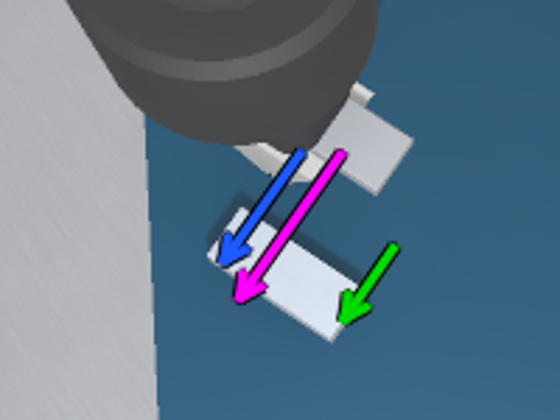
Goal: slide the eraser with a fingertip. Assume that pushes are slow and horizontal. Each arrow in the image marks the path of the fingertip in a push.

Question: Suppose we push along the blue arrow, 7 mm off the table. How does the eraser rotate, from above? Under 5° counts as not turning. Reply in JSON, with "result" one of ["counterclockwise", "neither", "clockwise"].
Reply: {"result": "counterclockwise"}
